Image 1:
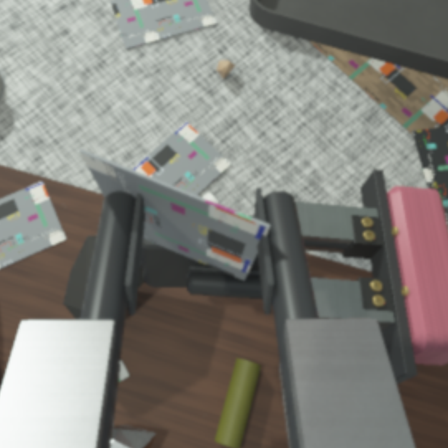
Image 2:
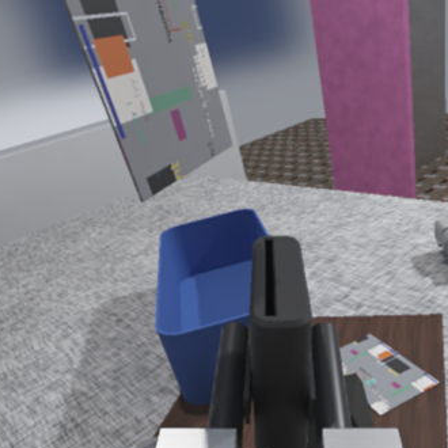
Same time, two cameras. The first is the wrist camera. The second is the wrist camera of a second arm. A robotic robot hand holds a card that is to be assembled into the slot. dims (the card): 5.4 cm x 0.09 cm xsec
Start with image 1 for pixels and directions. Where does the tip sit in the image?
(182, 253)
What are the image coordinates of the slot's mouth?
(203, 235)
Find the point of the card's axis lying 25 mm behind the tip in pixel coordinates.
(180, 239)
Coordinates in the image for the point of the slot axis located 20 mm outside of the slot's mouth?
(203, 216)
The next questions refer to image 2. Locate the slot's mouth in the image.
(269, 270)
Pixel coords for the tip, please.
(193, 169)
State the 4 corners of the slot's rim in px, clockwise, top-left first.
(264, 238), (272, 238), (275, 315), (265, 315)
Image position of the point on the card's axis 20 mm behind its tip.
(171, 99)
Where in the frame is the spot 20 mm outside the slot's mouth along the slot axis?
(268, 210)
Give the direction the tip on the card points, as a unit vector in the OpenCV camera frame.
[0.22, 0.83, 0.52]
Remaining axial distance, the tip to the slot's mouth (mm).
30.1 mm
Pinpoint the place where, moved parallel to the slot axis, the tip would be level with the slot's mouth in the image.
(202, 260)
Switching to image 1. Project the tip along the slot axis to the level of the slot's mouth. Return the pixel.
(183, 281)
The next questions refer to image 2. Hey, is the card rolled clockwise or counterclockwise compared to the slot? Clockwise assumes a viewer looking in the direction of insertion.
clockwise
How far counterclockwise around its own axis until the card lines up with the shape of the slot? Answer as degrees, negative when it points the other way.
23
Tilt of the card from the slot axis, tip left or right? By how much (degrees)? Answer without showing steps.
12° right
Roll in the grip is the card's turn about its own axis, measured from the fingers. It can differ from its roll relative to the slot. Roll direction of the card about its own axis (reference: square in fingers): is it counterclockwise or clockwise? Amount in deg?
23° clockwise
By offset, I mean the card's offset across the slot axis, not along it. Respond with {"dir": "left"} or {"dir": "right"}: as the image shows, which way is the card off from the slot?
{"dir": "left"}
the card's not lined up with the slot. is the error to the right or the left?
to the left
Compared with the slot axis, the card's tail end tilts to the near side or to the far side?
far side
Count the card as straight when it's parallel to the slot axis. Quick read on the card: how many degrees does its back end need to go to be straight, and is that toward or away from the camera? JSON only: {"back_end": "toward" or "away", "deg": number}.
{"back_end": "toward", "deg": 2}
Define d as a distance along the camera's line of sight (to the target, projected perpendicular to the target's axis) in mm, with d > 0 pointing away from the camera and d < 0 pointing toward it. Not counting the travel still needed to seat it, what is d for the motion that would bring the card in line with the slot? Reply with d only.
-10.5
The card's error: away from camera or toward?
Away from the camera.
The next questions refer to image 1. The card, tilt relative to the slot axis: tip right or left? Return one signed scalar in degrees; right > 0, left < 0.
1
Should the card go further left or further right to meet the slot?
right
